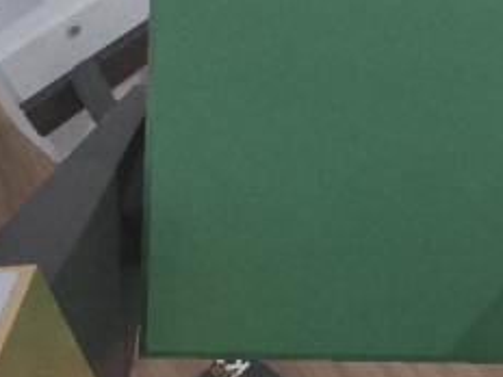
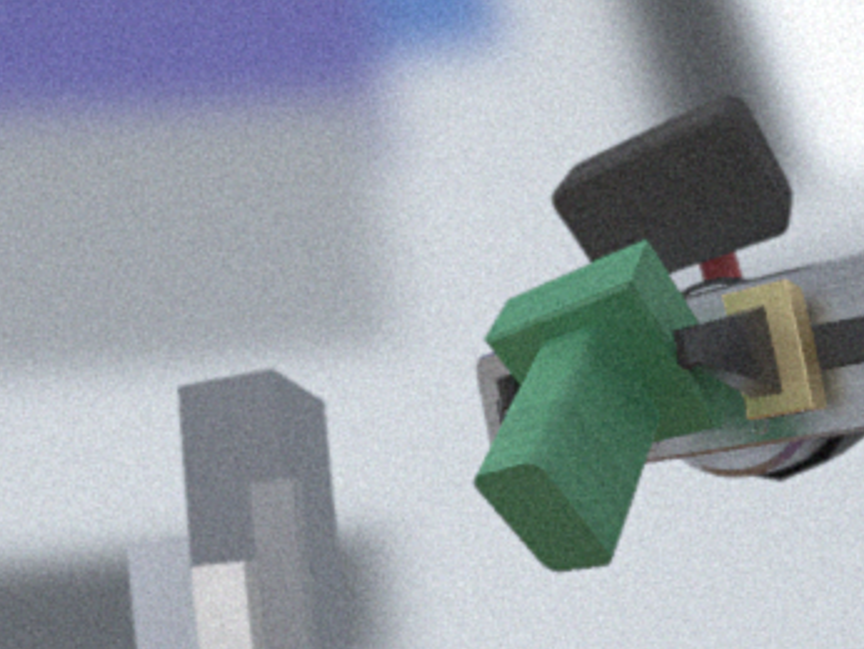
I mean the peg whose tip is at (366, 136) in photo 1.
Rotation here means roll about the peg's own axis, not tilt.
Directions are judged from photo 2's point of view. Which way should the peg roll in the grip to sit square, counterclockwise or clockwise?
Clockwise
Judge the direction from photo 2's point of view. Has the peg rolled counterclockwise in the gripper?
Yes
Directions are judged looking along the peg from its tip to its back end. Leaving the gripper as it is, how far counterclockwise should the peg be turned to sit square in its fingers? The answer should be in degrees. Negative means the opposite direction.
-4
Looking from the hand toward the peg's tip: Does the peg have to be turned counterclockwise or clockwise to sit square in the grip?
Counterclockwise
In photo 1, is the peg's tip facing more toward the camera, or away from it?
Away
